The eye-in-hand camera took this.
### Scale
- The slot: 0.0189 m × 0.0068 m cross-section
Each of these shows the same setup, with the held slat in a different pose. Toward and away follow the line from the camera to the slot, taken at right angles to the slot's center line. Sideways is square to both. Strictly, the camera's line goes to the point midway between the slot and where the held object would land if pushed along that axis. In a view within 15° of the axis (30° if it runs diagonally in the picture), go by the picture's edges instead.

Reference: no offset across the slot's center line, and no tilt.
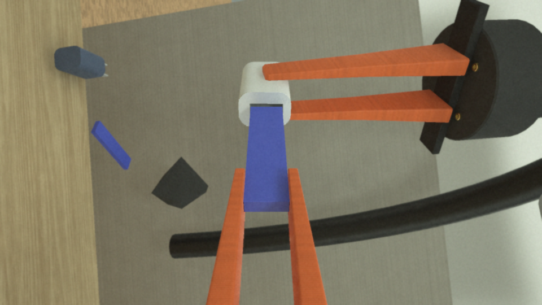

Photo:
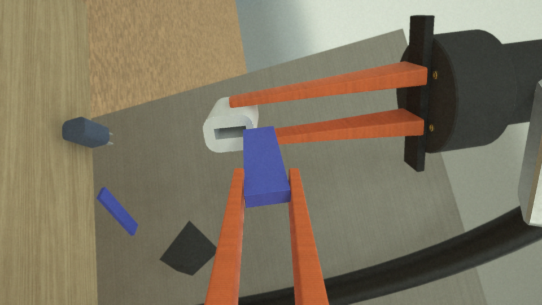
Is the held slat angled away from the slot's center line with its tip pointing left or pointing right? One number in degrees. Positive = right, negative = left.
-5
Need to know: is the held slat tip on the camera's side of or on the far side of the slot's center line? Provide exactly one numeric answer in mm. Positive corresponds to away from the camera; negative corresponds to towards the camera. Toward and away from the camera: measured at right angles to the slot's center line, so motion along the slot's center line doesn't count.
-4.8
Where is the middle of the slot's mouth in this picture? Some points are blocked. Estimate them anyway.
[230, 132]

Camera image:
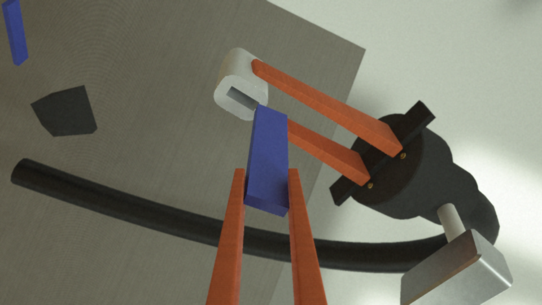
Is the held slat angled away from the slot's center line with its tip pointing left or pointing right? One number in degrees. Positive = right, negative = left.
2
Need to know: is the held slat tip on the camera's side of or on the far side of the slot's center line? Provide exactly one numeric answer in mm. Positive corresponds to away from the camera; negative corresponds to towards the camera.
3.7
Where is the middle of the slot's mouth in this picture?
[242, 98]

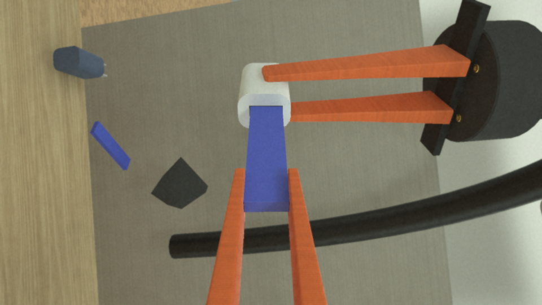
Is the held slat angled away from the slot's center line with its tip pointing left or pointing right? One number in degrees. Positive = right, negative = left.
0
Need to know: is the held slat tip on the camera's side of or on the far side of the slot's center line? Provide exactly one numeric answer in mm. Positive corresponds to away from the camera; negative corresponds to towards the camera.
-0.3
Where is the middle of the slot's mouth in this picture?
[266, 110]

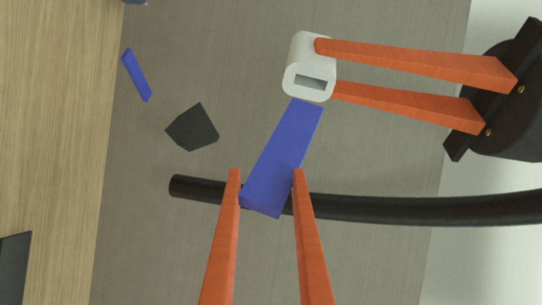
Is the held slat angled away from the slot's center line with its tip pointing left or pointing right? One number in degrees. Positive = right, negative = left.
11
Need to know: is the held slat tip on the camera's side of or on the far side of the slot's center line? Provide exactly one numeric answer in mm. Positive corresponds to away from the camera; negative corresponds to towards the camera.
4.9
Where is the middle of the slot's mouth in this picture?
[310, 82]

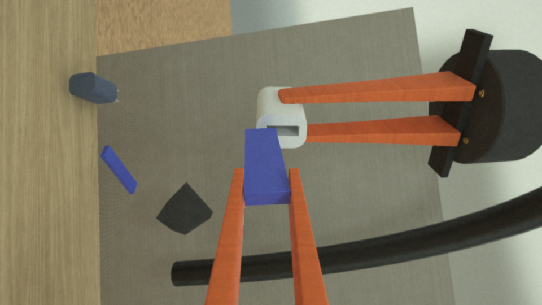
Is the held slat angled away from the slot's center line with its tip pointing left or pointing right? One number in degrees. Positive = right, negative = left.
-3
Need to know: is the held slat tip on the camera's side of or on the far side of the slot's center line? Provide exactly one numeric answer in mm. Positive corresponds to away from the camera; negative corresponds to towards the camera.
-0.6
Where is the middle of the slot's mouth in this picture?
[283, 130]

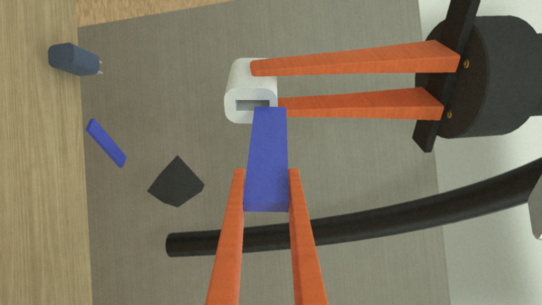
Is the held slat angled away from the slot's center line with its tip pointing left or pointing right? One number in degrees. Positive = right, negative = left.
1
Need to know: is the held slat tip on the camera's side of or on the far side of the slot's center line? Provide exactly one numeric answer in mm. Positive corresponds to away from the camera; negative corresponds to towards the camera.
2.6
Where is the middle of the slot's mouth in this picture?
[252, 105]

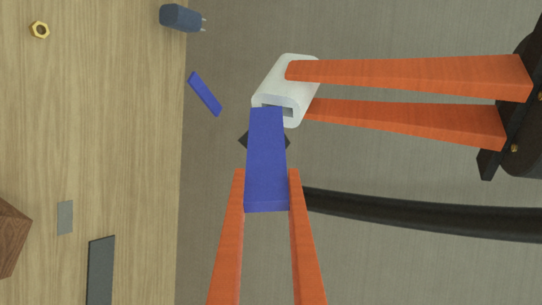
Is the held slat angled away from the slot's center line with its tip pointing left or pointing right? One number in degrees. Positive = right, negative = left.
-15
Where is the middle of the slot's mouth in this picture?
[277, 110]
